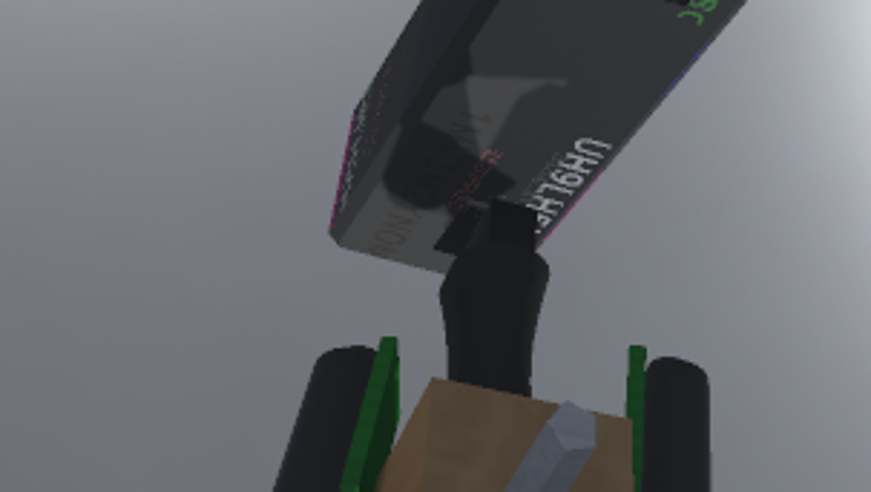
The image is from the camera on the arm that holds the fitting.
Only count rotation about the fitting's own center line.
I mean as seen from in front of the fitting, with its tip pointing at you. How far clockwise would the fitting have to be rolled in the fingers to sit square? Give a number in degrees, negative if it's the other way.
21

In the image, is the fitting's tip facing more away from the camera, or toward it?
Away

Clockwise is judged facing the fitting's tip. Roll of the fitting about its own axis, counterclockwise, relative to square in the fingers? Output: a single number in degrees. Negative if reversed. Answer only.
21

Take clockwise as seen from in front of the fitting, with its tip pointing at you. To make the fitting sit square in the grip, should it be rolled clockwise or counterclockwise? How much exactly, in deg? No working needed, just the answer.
21° clockwise
